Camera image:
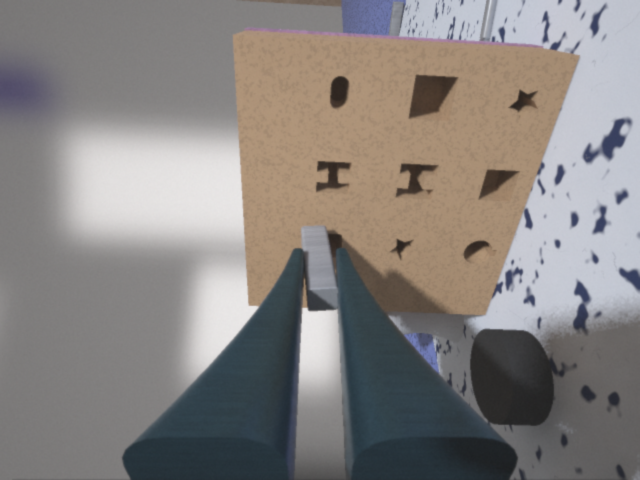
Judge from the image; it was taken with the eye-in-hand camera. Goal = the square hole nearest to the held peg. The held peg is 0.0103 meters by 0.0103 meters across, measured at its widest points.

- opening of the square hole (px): (328, 245)
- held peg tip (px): (313, 236)
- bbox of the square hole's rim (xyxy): [314, 233, 343, 257]
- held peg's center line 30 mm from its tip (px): (320, 283)
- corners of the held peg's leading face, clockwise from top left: (300, 225), (326, 224), (326, 245), (301, 246)
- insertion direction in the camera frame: [0.00, -0.52, 0.85]
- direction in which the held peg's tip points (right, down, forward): [-0.09, -0.56, 0.83]
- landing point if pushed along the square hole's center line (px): (313, 231)
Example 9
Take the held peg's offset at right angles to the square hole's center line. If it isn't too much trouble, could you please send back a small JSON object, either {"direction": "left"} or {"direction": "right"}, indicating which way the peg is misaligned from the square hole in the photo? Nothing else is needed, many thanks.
{"direction": "left"}
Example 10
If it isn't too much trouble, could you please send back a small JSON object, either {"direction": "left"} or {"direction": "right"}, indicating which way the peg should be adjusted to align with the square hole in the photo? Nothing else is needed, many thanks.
{"direction": "right"}
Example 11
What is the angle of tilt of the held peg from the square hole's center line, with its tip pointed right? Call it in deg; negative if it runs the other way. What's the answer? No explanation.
-5
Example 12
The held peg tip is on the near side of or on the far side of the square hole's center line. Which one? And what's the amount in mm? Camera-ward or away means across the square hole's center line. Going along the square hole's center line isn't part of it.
near side, 7 mm
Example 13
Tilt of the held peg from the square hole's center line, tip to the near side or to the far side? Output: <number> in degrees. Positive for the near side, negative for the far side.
3
